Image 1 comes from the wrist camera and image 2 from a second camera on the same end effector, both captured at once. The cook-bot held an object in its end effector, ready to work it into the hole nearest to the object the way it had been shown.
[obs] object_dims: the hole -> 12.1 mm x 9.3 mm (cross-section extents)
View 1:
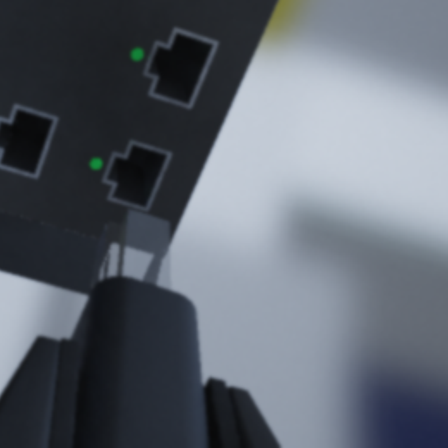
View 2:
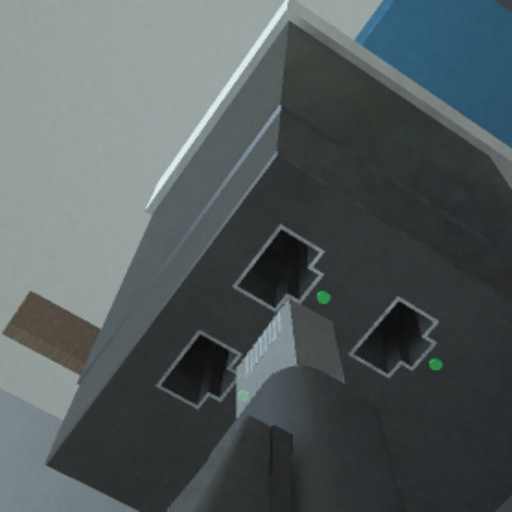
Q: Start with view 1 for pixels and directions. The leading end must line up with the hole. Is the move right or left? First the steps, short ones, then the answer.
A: Leading end at (136, 242), hole at (139, 176)
Gap along the axis ≈ 16.9 mm
Pushed straight in, it lands at (132, 181)
Its miss has a component of 6.8 px left
Scale that way ≈ 5.33 px/mm
Offset = 6.8 / 5.33 = 1.3 mm
Answer: right

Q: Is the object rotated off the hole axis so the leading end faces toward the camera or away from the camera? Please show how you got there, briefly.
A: If it were straight, the object would be seen about 39° from end-on
It's seen about 43° from end-on
Its rear end leans 43 - 39 = 4° away from the camera, so its leading end points toward the camera
Answer: toward
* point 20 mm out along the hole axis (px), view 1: (145, 250)
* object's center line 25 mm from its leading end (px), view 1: (126, 409)
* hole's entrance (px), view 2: (278, 269)
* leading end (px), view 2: (284, 343)
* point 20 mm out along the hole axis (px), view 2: (271, 367)
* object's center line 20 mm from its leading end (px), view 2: (297, 482)
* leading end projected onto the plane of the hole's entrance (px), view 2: (287, 264)

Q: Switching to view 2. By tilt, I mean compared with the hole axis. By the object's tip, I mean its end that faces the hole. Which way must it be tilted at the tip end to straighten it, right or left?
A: right

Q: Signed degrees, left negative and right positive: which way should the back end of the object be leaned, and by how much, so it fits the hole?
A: -5°
